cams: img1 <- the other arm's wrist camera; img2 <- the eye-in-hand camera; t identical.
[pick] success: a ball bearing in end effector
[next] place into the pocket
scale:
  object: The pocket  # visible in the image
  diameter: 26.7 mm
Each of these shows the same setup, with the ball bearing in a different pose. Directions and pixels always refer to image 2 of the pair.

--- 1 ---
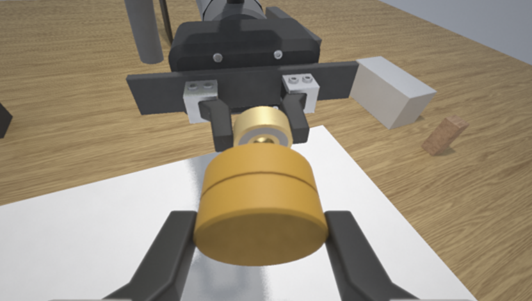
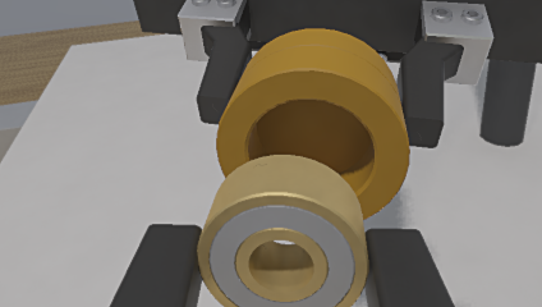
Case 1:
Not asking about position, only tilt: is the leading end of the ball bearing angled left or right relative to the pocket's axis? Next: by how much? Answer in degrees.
Left, 2 deg
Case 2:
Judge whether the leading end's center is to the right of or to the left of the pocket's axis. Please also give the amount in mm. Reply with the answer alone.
Left, 3 mm
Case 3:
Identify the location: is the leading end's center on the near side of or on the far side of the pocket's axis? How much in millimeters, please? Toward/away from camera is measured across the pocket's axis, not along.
0 mm
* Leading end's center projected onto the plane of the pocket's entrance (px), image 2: x=297, y=156

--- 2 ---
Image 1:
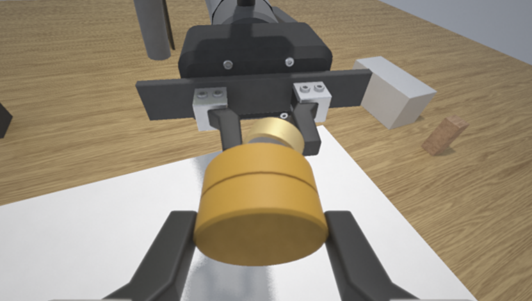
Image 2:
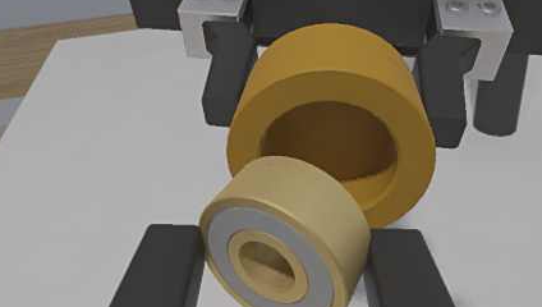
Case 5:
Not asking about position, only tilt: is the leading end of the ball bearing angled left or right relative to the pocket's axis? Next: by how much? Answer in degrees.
Right, 22 deg
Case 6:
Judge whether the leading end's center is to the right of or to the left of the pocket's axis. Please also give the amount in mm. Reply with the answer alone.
Left, 5 mm
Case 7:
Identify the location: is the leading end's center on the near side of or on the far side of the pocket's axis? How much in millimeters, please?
Far side, 2 mm
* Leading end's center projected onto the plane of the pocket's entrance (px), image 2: x=302, y=169
